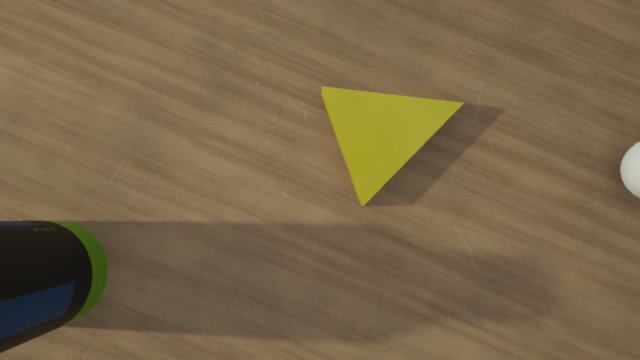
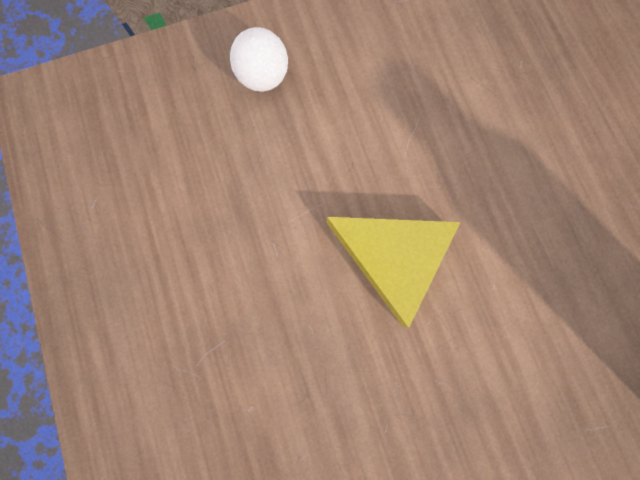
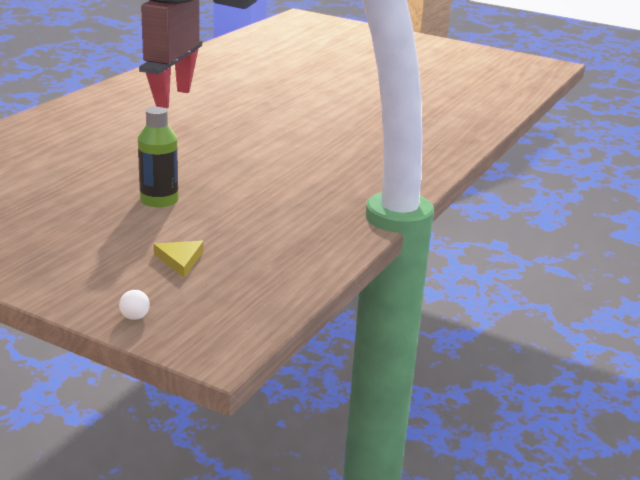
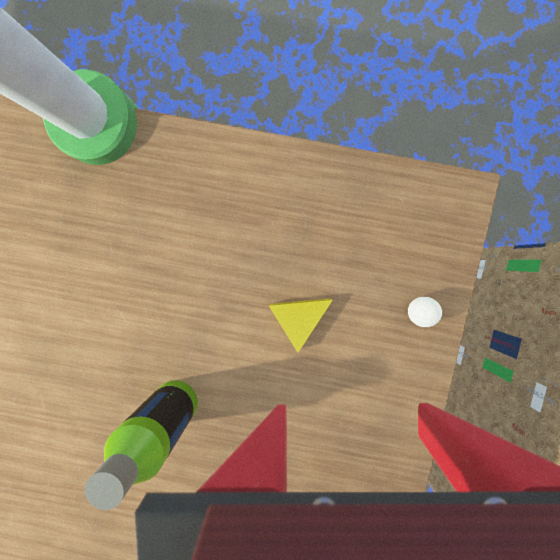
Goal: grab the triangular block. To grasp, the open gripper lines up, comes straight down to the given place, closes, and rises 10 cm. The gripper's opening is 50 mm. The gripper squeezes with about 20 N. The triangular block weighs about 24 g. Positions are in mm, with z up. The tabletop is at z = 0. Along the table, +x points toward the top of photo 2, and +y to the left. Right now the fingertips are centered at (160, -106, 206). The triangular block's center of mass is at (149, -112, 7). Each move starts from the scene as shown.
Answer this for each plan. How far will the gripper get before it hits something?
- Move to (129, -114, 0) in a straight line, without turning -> About 193 mm
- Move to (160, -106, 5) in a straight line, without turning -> About 192 mm
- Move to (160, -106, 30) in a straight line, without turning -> All the way
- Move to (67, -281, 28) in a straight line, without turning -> About 180 mm
